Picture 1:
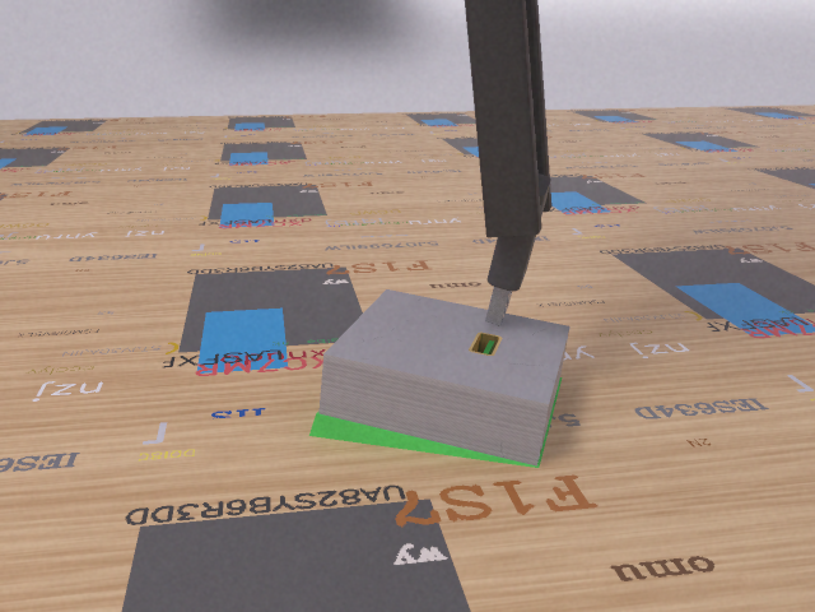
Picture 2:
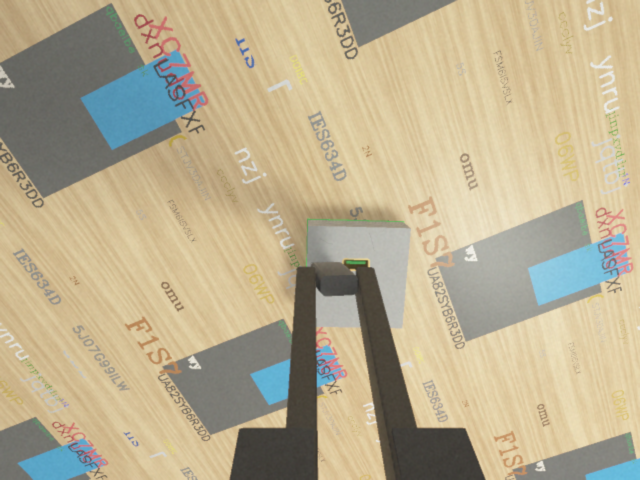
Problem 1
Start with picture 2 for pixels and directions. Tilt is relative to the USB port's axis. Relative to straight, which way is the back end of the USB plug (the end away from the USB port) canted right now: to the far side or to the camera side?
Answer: Camera side
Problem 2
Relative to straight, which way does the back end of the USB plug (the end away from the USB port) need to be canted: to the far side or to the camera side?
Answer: Far side
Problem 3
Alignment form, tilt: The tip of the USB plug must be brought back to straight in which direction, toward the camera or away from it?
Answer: The tip must be brought back 4° toward the camera.
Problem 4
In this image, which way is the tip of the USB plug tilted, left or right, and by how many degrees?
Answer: Left, 10 degrees
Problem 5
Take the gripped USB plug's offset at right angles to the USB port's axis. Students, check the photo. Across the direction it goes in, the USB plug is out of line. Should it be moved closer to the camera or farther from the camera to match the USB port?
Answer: Farther
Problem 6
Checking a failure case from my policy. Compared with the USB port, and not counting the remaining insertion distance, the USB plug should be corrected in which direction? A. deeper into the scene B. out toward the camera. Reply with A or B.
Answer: A
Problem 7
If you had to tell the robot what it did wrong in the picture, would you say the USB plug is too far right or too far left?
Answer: I'd say it's too far left.
